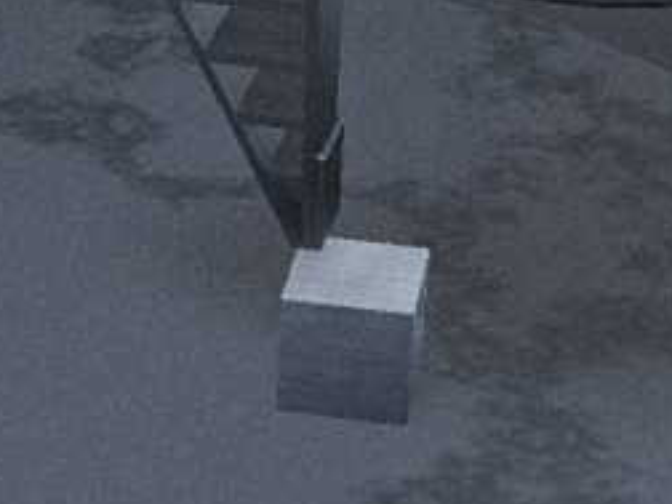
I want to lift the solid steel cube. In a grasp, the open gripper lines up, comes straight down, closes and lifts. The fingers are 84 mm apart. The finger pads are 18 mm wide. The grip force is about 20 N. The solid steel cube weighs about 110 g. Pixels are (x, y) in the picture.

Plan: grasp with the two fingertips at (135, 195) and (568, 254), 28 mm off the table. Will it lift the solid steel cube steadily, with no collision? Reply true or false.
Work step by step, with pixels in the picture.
Way in: clear.
Between the pads: nothing. They close 3 mm short of it.
Answer: false
